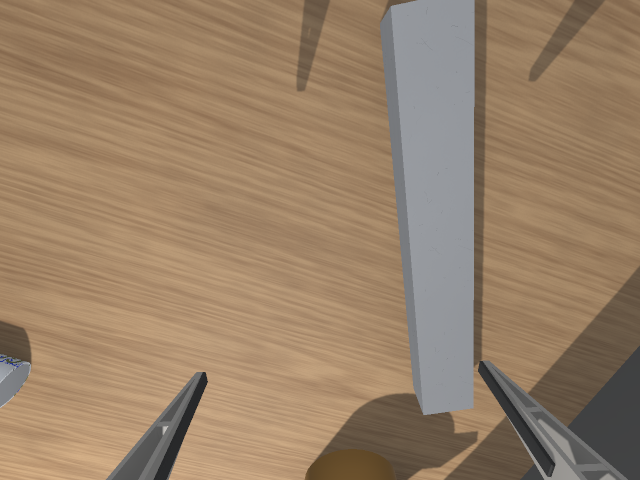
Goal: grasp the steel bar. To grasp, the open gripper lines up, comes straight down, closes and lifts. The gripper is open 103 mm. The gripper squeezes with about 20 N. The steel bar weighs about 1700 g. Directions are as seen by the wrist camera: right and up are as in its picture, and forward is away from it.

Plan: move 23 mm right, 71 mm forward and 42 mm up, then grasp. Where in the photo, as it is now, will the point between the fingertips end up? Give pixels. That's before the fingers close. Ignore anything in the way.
(371, 252)

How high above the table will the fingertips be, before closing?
11 mm

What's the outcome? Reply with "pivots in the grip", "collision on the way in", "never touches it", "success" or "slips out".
collision on the way in

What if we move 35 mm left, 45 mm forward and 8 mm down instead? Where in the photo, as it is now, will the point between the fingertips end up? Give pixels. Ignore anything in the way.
(270, 349)

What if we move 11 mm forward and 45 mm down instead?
(340, 466)

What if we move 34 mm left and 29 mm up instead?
(253, 296)

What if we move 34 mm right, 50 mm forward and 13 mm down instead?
(397, 355)
